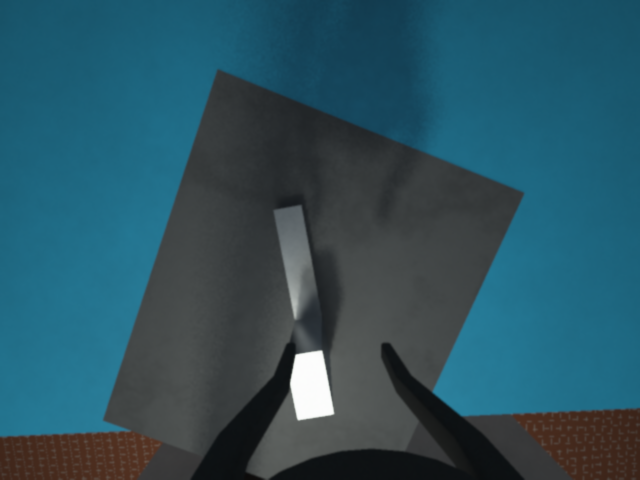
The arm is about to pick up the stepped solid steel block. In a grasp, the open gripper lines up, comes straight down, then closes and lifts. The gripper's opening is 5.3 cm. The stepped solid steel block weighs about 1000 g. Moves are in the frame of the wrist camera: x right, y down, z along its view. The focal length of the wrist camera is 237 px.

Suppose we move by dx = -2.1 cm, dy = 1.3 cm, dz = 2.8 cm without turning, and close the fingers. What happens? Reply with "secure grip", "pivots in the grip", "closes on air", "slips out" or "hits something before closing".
secure grip

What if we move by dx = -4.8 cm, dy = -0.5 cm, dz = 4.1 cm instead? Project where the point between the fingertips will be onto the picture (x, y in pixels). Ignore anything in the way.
(274, 320)

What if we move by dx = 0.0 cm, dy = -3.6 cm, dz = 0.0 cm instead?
(338, 293)

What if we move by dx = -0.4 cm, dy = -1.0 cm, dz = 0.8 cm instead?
(332, 330)
